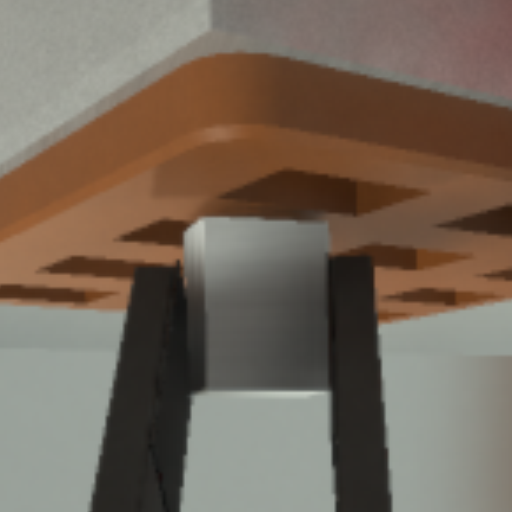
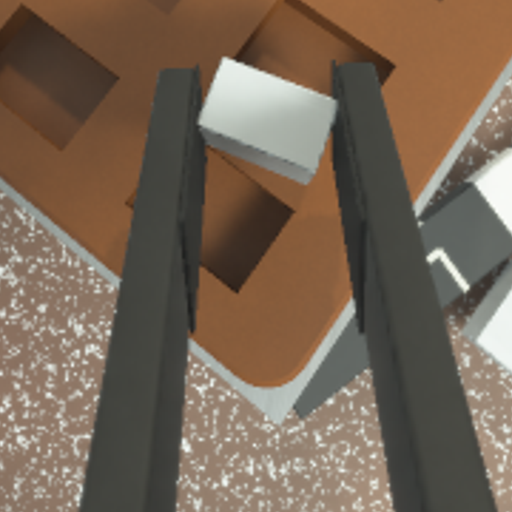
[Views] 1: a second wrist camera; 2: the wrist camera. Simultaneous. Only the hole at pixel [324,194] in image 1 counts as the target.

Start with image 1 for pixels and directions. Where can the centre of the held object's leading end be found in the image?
x=255, y=226

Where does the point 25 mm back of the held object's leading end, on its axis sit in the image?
x=259, y=393

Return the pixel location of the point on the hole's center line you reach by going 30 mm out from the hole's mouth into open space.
x=331, y=411

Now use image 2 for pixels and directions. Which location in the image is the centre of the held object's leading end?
x=266, y=134

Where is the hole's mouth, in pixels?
x=208, y=207

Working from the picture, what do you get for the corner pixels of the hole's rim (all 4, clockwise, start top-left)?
x=182, y=125, x=295, y=211, x=236, y=294, x=124, y=203

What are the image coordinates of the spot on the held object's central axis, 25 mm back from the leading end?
x=268, y=113

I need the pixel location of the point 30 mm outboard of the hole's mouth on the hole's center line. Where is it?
x=196, y=198

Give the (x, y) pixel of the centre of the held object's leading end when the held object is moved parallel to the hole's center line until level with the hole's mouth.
x=266, y=135

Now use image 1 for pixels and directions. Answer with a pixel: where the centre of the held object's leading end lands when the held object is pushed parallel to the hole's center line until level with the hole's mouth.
x=255, y=217

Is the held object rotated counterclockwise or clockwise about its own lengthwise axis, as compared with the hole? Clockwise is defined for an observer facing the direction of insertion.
Counterclockwise

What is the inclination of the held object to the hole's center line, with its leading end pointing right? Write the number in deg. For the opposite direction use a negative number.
0

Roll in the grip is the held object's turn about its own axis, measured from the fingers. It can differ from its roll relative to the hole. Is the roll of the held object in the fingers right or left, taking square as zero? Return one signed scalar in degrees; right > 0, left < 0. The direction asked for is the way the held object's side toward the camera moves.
23

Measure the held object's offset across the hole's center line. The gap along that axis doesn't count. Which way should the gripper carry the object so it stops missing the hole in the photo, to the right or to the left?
It should carry it to the right.

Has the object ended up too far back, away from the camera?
Yes

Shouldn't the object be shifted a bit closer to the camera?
Yes
